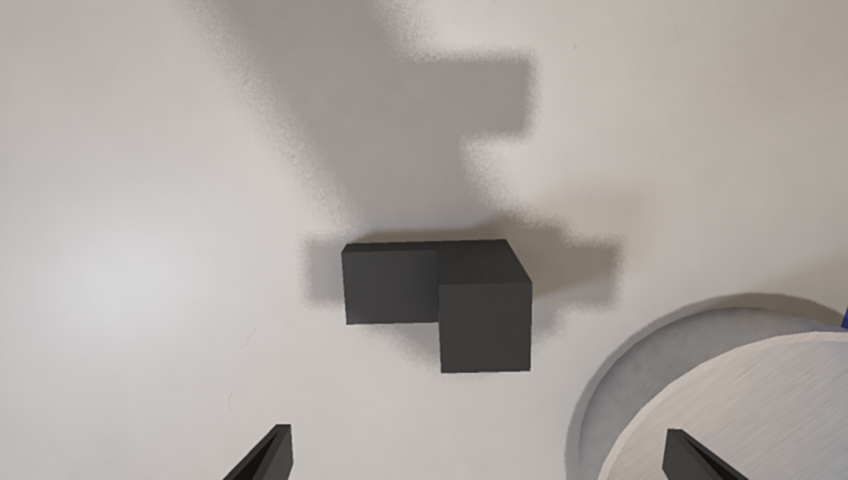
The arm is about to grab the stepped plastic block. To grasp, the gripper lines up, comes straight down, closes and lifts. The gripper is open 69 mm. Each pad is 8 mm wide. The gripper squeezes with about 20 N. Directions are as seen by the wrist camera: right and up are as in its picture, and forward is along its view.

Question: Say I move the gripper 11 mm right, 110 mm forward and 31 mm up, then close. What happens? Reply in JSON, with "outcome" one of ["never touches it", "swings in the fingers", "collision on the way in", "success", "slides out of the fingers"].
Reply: {"outcome": "success"}

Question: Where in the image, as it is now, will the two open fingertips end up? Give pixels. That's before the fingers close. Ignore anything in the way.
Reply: (390, 256) and (563, 258)

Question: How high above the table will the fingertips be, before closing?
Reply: 25 mm

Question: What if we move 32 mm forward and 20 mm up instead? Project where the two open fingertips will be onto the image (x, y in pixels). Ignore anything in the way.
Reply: (325, 312) and (603, 315)

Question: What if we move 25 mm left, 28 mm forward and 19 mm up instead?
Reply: (218, 319) and (506, 322)
